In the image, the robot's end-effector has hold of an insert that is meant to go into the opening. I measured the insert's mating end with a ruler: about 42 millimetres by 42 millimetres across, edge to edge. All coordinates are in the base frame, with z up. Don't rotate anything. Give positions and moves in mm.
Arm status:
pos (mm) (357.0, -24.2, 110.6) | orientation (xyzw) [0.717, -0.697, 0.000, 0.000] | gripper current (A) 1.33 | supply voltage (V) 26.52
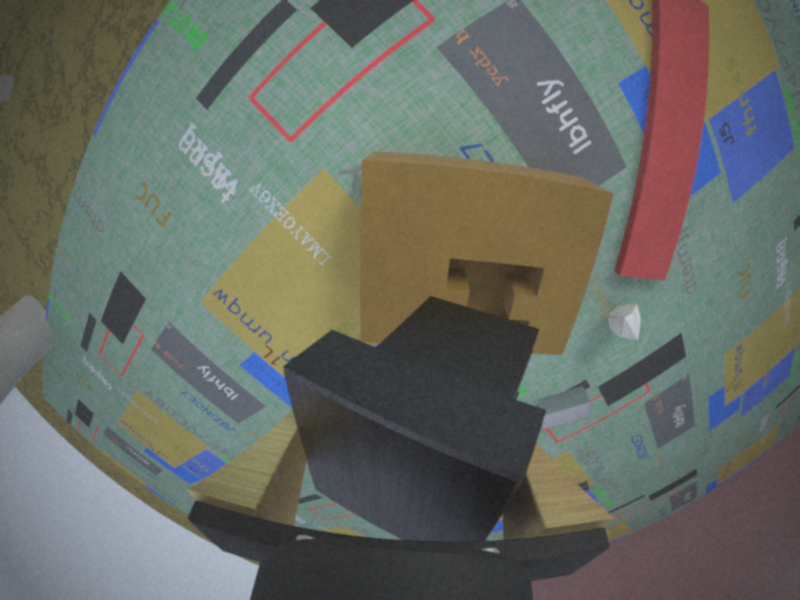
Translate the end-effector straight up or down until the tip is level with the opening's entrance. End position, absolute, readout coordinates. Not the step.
(357.0, -24.2, 70.3)

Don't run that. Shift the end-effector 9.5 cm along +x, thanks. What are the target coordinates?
(452.0, -24.2, 110.6)
